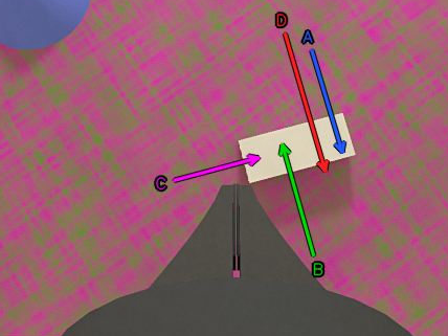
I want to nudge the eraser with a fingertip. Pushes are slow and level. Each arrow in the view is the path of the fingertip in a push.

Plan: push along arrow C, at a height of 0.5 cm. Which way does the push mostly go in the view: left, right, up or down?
right

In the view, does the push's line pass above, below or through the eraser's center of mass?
Through it

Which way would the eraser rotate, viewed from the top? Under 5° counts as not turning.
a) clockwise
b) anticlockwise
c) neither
c
